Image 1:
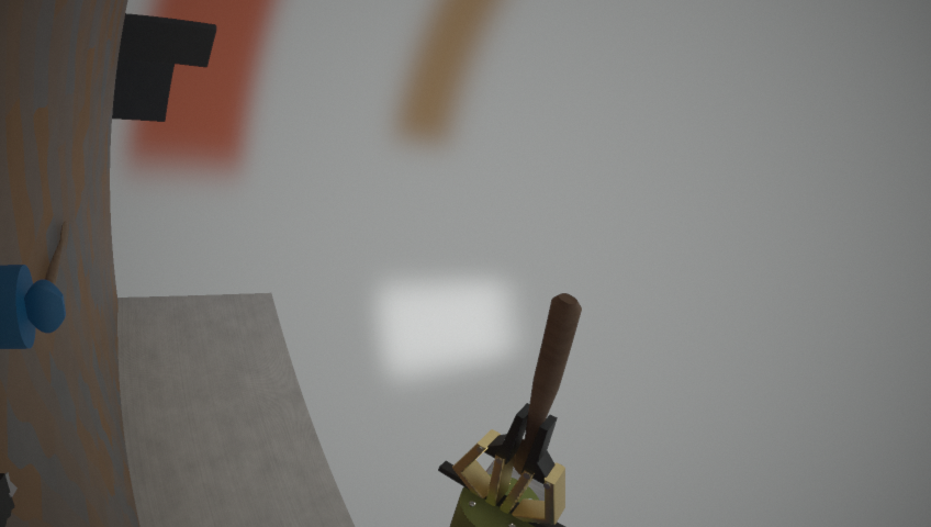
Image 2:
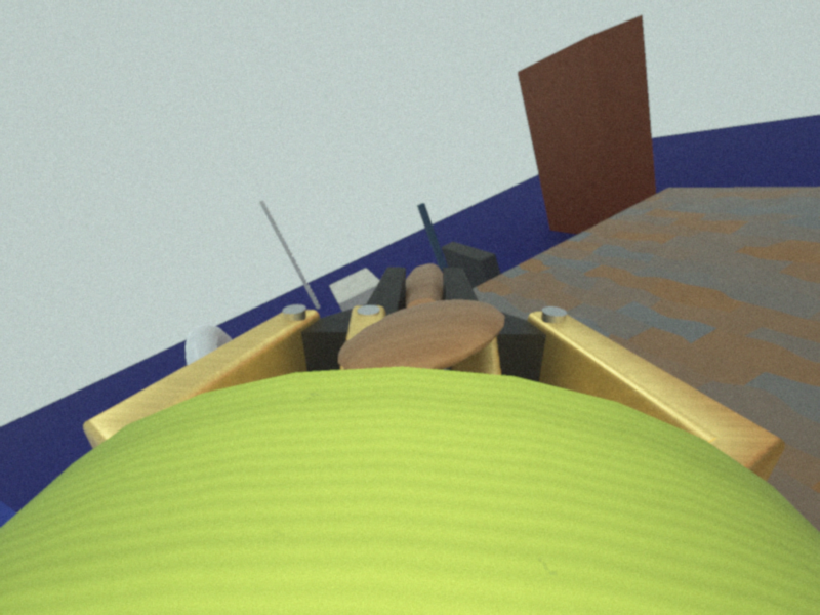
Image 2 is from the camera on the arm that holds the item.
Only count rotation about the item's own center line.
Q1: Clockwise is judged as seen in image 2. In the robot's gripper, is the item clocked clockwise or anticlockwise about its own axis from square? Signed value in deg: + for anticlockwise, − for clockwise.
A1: 14
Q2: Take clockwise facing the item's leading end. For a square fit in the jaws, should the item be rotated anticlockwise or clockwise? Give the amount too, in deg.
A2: Anticlockwise, 14°
